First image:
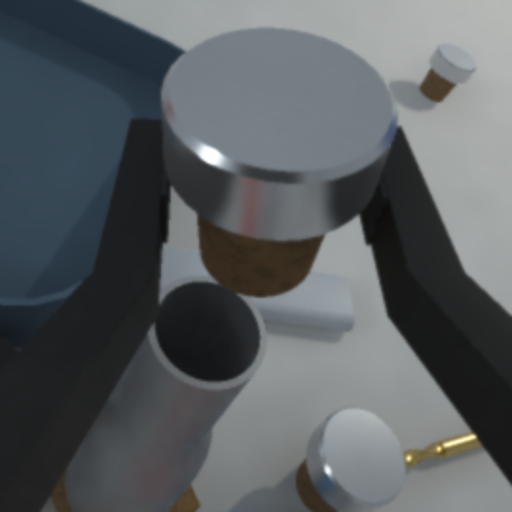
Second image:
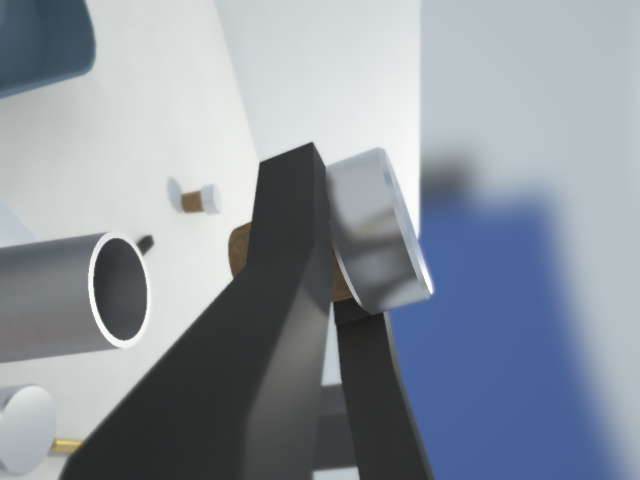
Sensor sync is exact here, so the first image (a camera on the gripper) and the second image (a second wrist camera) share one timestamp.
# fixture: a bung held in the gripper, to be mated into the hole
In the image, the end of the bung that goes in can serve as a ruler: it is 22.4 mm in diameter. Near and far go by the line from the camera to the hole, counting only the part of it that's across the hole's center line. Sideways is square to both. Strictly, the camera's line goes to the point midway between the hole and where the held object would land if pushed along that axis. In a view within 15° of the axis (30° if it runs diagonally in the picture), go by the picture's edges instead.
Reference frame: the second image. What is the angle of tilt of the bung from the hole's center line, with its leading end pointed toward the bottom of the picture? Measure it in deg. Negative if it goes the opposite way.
9
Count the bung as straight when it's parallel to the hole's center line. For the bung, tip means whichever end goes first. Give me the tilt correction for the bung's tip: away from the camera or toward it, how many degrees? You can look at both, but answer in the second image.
Toward the camera, 11°
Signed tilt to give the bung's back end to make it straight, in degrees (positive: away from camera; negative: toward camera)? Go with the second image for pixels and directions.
+11°
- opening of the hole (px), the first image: (208, 328)
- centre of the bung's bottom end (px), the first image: (257, 247)
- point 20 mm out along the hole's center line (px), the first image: (239, 276)
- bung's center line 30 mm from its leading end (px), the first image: (277, 117)
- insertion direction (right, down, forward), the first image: [-0.33, 0.66, 0.67]
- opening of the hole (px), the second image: (123, 288)
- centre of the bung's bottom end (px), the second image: (252, 271)
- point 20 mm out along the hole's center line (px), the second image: (211, 276)
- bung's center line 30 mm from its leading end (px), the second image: (385, 228)
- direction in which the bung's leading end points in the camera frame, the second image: [-0.92, 0.30, 0.26]
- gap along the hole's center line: 29.2 mm
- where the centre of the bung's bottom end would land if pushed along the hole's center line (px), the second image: (123, 288)
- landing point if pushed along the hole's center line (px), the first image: (209, 328)
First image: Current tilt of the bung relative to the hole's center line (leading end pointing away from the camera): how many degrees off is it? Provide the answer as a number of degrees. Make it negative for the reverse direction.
7
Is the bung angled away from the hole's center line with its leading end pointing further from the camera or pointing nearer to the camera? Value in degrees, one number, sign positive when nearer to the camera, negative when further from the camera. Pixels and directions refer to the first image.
-7
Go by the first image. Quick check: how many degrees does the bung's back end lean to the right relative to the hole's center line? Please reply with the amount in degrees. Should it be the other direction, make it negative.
-13
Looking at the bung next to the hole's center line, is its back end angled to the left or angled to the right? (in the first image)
left
